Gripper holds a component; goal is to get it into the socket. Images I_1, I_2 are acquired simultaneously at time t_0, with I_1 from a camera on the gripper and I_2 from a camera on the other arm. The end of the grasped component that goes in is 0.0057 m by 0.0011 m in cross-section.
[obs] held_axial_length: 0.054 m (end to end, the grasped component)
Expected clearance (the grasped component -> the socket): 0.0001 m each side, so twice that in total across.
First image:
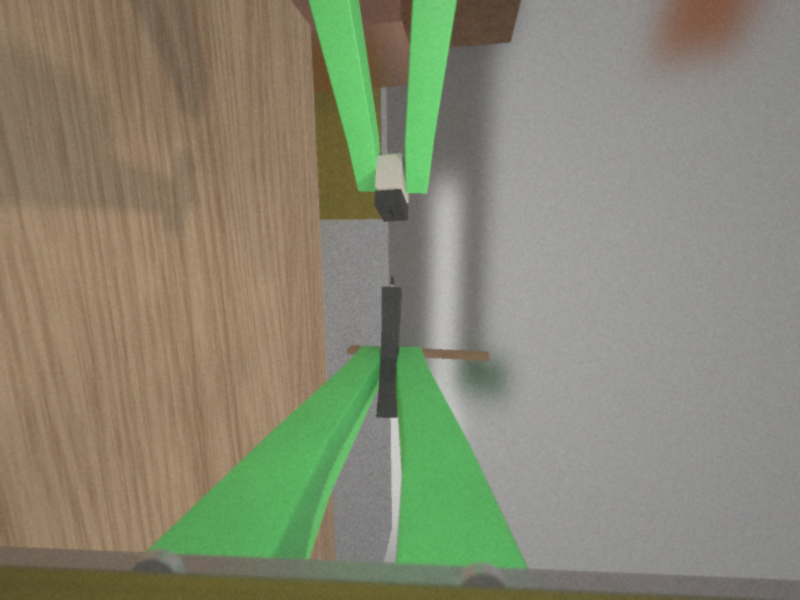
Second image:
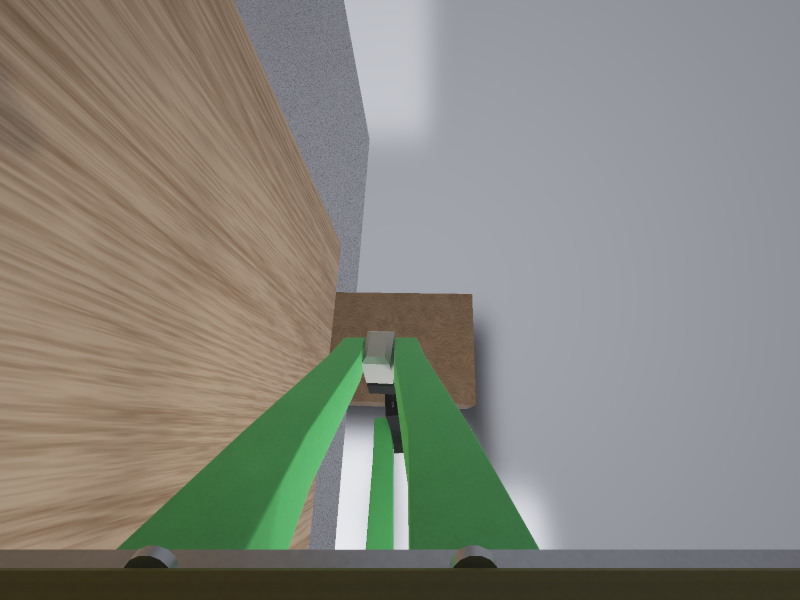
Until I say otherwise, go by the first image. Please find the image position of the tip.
(392, 278)

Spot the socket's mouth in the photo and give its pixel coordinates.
(391, 213)

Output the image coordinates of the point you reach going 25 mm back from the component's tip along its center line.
(390, 339)

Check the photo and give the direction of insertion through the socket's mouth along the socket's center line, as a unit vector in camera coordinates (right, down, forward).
[0.03, -0.97, 0.22]

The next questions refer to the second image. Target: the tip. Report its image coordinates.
(391, 397)

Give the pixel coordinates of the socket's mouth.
(384, 377)

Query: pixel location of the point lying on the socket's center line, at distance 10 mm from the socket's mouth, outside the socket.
(386, 389)

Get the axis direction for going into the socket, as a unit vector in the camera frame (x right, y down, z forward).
[-0.07, -0.69, -0.72]

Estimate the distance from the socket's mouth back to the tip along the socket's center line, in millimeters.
26.4

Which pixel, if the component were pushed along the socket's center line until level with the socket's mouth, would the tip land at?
(386, 367)

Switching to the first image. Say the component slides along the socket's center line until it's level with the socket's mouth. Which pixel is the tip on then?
(394, 218)

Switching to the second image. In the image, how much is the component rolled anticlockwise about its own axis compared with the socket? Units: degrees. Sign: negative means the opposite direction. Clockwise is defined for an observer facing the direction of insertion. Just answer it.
-9

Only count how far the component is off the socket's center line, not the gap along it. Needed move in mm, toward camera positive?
4.8 mm

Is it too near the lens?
No

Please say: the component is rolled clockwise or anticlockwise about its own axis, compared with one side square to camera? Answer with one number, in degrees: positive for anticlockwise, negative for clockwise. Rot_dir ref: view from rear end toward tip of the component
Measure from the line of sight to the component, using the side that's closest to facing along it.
7
